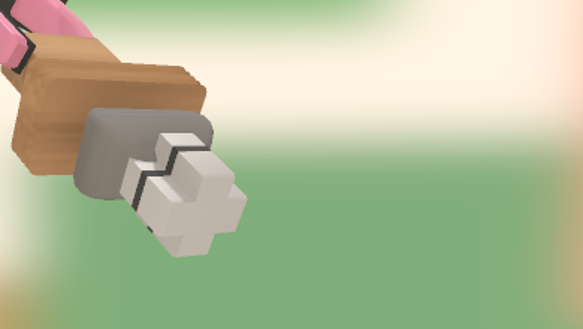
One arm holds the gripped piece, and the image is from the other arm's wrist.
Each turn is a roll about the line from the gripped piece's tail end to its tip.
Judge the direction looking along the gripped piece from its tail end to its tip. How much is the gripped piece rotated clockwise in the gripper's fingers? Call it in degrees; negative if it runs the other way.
21

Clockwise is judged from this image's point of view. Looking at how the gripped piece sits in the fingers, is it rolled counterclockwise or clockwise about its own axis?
Counterclockwise

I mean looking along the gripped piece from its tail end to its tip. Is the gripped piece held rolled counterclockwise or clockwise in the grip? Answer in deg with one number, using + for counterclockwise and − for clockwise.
-21

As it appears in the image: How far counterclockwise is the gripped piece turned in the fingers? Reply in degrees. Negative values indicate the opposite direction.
21
